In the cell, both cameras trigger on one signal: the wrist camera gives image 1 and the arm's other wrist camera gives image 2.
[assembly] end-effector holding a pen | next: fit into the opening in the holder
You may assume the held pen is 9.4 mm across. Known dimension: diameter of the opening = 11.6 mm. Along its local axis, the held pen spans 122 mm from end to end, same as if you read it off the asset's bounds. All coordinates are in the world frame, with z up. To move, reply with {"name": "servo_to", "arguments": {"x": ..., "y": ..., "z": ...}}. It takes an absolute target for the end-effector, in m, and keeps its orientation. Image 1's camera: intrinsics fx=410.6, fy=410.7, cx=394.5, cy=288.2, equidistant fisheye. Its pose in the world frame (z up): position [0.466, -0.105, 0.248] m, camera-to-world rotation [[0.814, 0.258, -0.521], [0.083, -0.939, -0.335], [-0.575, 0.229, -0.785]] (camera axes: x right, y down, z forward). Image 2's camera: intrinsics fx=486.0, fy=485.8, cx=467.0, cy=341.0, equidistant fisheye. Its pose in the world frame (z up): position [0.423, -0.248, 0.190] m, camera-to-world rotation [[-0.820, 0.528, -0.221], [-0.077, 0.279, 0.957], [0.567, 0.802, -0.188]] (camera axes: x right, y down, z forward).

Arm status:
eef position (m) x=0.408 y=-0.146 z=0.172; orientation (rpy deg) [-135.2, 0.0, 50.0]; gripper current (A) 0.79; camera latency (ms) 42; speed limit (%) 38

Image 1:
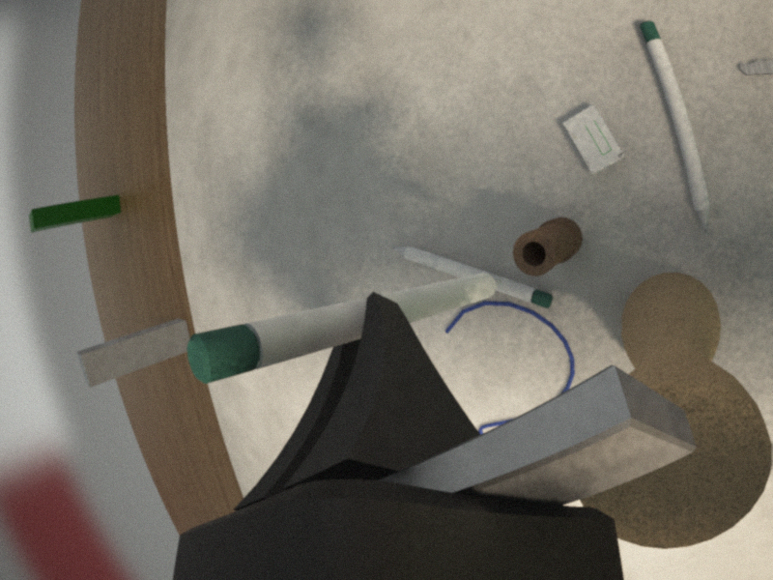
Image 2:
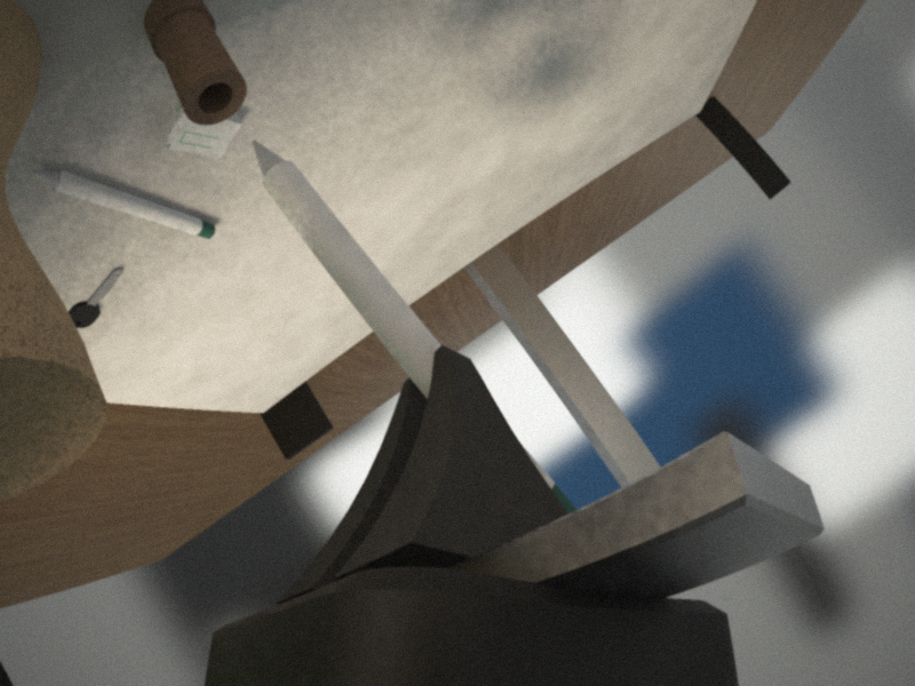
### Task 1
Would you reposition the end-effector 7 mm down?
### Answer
{"name": "servo_to", "arguments": {"x": 0.408, "y": -0.146, "z": 0.165}}
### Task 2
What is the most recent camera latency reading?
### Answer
42 ms
